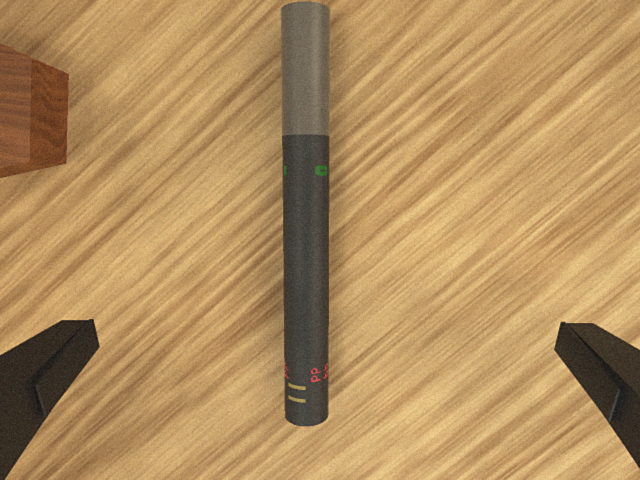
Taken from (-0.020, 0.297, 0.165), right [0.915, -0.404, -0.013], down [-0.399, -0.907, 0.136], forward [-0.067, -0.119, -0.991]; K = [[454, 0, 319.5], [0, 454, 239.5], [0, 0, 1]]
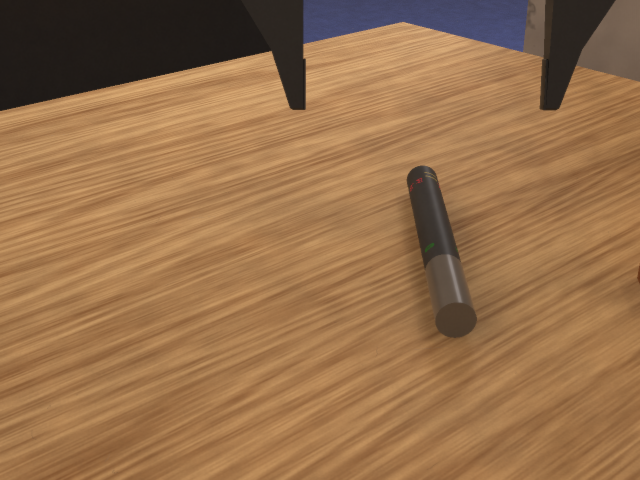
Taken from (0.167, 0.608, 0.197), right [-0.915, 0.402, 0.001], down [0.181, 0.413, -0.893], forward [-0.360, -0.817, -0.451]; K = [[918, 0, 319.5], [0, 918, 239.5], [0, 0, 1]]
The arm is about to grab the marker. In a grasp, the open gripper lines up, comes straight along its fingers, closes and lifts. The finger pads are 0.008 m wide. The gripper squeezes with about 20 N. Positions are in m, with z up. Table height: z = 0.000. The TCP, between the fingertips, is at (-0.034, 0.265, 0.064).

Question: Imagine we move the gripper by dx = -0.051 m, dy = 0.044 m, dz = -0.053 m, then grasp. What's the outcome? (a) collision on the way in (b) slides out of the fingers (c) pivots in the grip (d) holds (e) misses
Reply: a
